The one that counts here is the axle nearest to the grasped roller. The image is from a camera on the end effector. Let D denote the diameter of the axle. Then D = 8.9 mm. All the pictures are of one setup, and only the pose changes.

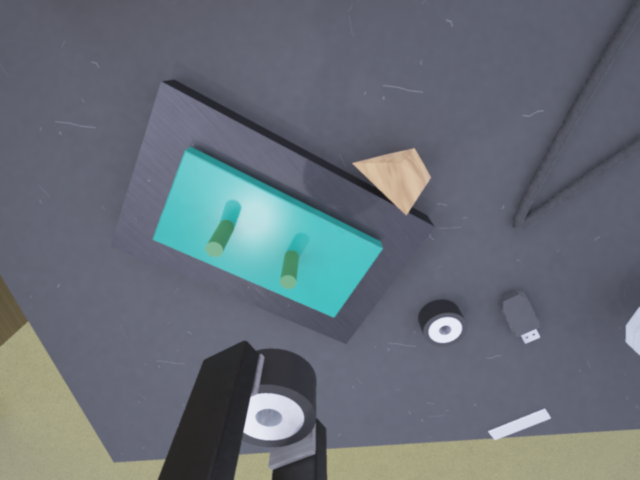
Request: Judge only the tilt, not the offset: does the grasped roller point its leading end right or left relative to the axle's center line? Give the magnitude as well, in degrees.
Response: 0°
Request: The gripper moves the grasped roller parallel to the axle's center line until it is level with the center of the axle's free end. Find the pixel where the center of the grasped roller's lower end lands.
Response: x=288, y=282
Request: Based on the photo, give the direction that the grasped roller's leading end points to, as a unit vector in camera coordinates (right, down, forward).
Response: [0.00, -0.46, 0.89]

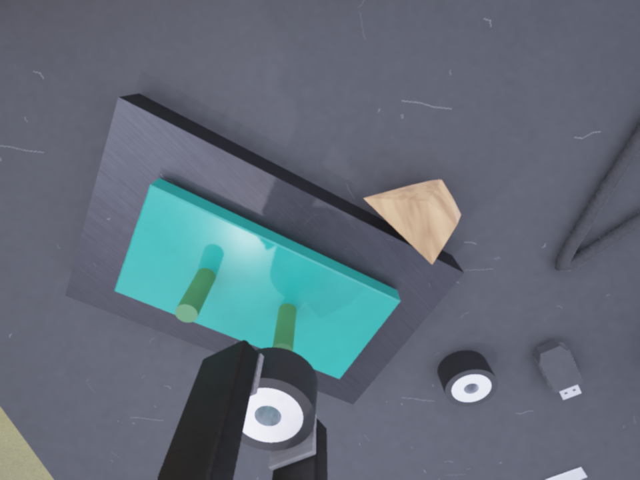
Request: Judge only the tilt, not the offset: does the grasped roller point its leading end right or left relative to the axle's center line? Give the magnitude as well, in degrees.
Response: Right, 4°
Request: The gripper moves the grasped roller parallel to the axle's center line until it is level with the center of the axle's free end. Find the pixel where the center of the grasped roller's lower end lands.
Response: x=280, y=349
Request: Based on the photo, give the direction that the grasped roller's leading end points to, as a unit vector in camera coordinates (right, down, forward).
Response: [0.05, -0.35, 0.94]
